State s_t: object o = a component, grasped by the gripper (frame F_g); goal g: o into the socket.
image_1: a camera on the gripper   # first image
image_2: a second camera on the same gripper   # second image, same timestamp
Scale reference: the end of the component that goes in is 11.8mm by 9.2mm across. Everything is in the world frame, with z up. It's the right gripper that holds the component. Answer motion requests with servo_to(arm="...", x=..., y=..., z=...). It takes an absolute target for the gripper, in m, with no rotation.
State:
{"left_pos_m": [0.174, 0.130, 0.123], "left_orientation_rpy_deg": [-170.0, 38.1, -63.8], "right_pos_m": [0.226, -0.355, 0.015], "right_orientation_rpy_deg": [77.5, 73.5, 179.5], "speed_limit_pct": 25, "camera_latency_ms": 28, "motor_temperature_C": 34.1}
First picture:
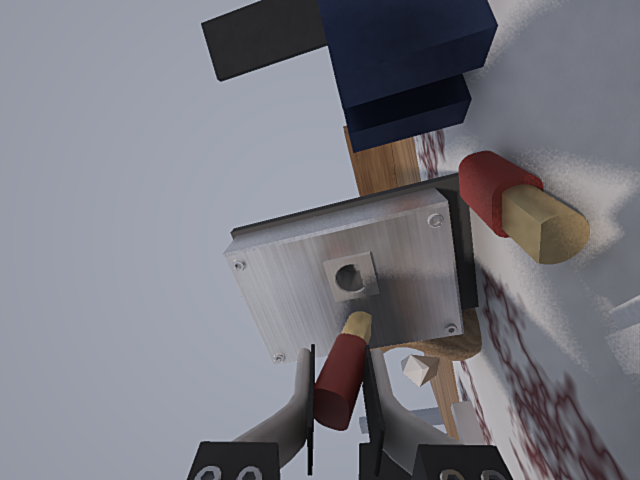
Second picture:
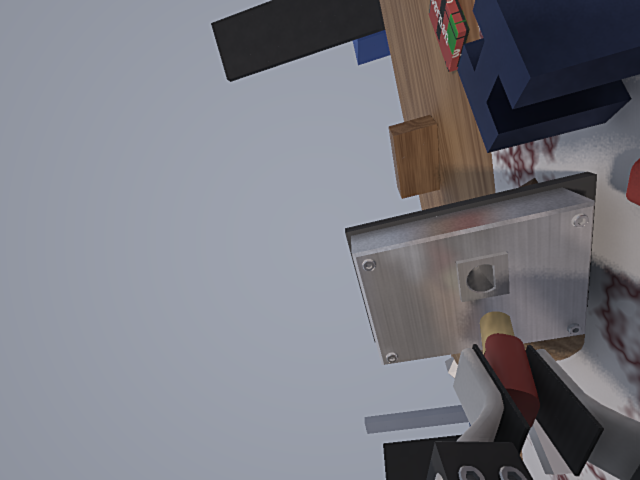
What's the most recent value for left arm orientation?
[-170.0, 38.1, -63.8]
